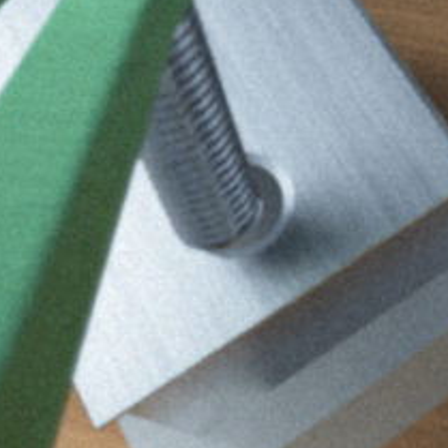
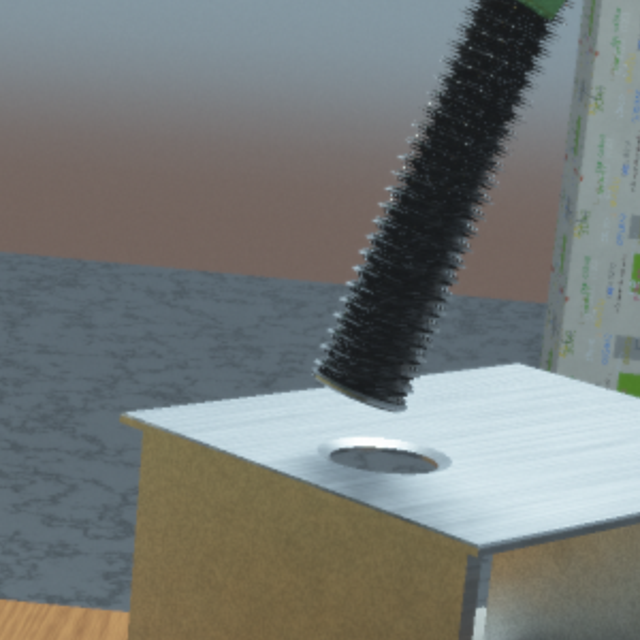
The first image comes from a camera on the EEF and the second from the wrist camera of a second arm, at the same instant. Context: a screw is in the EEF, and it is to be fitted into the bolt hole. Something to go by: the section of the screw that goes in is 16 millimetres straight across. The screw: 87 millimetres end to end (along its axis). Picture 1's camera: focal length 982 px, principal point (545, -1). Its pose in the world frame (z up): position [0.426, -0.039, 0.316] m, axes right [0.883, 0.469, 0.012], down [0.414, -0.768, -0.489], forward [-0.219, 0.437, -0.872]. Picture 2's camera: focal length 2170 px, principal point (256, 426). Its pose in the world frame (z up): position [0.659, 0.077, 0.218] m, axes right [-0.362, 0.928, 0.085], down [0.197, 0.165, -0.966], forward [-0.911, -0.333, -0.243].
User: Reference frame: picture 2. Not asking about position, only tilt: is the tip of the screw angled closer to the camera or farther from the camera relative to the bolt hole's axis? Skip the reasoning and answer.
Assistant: closer
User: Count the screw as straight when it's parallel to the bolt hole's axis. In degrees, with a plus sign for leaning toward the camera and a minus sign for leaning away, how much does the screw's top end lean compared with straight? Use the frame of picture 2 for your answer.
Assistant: -4°
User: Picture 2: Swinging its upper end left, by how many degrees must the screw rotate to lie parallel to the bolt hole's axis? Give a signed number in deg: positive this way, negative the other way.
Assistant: 17
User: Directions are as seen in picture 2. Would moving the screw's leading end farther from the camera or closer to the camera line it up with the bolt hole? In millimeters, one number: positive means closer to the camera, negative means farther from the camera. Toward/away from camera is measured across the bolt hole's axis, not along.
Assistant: -0.7
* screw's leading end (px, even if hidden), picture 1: (218, 215)
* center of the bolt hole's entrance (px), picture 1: (238, 203)
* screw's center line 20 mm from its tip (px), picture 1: (190, 145)
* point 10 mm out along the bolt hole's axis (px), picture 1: (223, 186)
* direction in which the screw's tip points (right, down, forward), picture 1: [0.00, 0.72, 0.69]
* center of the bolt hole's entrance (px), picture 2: (384, 455)
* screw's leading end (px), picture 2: (357, 393)
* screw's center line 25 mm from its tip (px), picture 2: (420, 240)
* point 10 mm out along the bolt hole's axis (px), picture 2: (390, 392)
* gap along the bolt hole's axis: 9.4 mm
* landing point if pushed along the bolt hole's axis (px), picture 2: (351, 453)
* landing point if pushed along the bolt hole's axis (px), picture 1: (232, 230)
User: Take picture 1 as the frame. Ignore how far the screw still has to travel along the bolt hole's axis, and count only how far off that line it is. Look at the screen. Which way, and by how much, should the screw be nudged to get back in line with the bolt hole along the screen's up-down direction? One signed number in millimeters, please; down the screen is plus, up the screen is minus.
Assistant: -5.1 mm
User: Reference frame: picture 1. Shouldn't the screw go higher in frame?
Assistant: Yes
